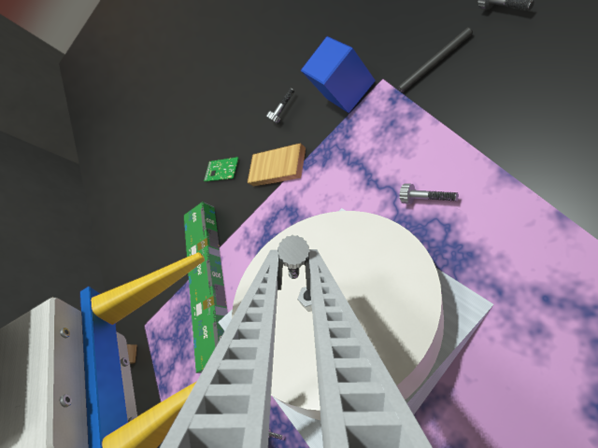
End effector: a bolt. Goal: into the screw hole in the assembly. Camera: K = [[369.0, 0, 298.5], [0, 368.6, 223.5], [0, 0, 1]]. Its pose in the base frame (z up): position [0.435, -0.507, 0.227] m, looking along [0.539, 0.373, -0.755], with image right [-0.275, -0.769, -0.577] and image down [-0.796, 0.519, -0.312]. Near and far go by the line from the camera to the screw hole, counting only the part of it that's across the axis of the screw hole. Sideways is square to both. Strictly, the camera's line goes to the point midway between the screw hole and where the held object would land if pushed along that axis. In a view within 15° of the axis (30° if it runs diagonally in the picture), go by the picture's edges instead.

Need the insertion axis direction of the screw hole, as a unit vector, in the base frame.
[-0.17, 0.33, -0.93]
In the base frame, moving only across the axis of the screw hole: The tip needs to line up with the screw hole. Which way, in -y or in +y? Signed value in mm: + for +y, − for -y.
-0.5
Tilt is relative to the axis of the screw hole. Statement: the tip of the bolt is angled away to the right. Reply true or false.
false
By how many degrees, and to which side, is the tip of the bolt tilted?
10° to the left
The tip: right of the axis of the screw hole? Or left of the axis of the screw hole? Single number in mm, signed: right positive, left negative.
-0.5
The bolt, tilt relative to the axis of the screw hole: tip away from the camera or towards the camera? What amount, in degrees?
Away, 22°
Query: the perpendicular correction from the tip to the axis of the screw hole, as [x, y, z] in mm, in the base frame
[-0.1, -0.5, -0.2]
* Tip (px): (293, 274)
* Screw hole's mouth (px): (309, 295)
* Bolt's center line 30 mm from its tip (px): (293, 254)
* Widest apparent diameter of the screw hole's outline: 13 px
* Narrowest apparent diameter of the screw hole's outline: 11 px
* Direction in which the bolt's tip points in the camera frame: [-0.01, 0.43, 0.90]
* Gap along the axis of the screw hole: 24.6 mm
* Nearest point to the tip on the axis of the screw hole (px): (294, 273)
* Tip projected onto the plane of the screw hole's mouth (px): (308, 295)
